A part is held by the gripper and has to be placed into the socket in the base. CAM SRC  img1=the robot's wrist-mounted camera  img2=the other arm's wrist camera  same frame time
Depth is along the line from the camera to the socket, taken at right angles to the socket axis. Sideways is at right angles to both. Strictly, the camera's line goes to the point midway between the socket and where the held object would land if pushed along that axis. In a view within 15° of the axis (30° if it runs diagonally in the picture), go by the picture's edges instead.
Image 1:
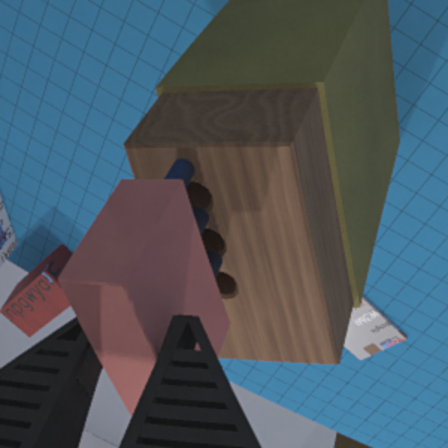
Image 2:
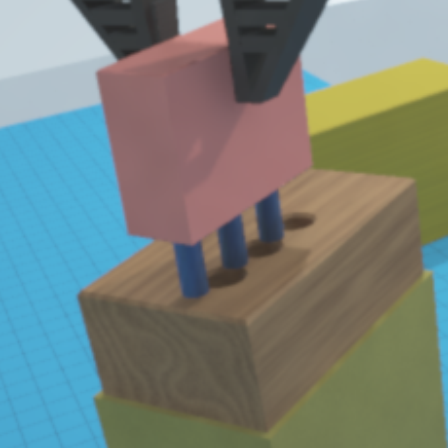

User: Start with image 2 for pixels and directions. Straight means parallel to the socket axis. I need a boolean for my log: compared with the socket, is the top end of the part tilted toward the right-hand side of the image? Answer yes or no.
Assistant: yes
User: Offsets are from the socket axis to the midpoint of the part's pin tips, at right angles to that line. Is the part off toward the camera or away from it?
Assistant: toward
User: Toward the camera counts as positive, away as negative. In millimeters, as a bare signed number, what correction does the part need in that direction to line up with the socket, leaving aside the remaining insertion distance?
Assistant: -6.2
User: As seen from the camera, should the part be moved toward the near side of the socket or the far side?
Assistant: far
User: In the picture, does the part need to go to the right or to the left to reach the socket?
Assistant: It needs to go to the right.
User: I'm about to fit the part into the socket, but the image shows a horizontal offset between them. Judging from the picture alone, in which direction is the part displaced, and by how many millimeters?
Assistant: Left, 5.0 mm.
